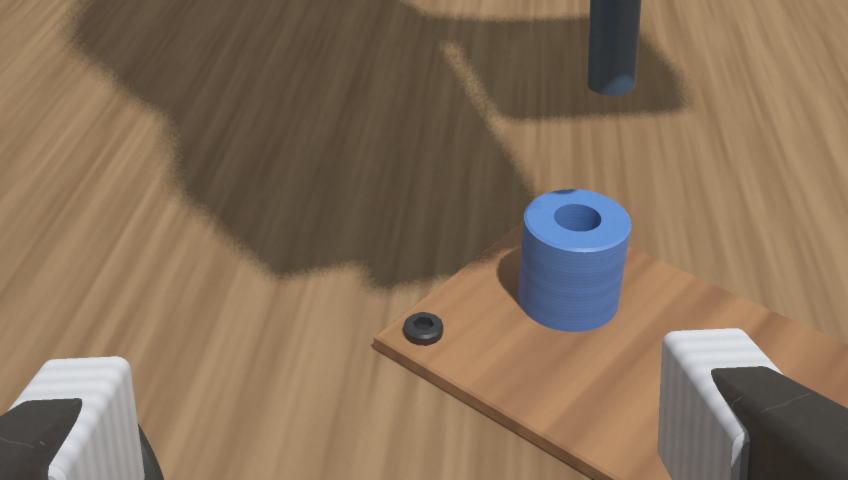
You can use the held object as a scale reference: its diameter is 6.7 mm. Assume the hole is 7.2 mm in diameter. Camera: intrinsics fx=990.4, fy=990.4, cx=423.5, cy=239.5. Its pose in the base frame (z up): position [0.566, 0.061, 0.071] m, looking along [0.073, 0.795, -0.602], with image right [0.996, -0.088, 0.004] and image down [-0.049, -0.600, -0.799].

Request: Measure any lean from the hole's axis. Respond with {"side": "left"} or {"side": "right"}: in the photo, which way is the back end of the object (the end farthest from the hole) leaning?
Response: {"side": "left"}

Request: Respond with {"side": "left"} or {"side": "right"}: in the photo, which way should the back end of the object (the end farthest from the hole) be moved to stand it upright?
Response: {"side": "right"}

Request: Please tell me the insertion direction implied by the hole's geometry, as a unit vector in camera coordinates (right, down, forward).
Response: [0.00, 0.80, 0.60]

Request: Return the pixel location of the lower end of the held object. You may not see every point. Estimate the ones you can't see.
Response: [611, 83]

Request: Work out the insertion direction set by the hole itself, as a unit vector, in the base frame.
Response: [0.00, 0.00, -1.00]

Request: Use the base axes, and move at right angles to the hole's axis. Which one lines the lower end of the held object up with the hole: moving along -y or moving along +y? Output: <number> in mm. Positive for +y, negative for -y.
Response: 0

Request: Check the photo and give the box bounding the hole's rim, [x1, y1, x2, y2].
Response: [553, 204, 601, 231]

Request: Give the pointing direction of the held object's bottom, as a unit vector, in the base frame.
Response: [0.08, 0.01, -1.00]

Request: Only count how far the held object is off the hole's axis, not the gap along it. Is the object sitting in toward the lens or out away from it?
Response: out

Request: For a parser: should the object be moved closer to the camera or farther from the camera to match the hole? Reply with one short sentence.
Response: It should be moved closer to the camera.

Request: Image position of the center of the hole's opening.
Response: [577, 217]

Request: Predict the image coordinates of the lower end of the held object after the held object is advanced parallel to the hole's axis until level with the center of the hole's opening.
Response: [594, 215]

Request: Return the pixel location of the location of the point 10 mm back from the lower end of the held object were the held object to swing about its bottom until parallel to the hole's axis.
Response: [620, 16]

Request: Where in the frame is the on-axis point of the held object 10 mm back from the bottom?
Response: [614, 16]

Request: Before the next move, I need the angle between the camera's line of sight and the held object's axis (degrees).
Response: 60.6

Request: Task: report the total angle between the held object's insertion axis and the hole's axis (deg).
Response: 4.5
